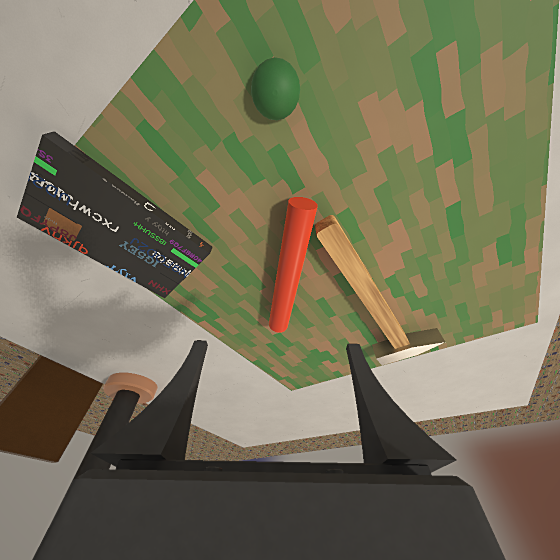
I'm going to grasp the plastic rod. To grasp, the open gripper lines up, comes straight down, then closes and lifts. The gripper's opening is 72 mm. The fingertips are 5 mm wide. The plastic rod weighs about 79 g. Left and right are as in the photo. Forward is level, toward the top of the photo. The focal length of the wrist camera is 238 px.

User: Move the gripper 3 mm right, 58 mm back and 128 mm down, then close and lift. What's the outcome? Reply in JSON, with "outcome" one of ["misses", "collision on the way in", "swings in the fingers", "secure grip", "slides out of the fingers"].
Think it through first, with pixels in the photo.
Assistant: Open fingertips: (249, 271) and (315, 272)
Their height above the table: 13 mm
Way in: clear.
The fingers overlap it by 12 mm from their tips.
Width at the pads: 26 mm
Once gripped, the pads press on it about 5° from head-on.
Weight: about 79 g
Center of mass: (288, 276), 7 mm horizontally from the middle of where it's gripped
The pads can hold that.
Answer: {"outcome": "secure grip"}
